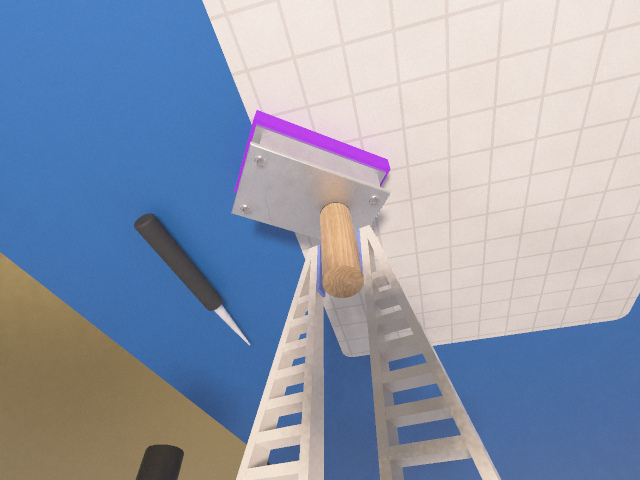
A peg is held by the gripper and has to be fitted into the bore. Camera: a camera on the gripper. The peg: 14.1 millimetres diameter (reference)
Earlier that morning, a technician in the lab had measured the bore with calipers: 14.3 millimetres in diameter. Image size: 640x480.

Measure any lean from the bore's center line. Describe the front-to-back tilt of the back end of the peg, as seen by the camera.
Leaning toward the camera
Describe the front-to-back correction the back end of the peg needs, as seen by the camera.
Leaning away from the camera
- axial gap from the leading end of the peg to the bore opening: 2 mm
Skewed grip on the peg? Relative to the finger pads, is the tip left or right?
left
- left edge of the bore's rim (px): (319,216)
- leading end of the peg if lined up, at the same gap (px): (335,218)
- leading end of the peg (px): (335,216)
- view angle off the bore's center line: 37 degrees
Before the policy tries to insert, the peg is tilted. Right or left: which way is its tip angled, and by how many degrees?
Left, 2 degrees
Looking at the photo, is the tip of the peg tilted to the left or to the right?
To the left.
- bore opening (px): (335,215)
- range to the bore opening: 16.4 cm
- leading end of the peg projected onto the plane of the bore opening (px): (335,214)
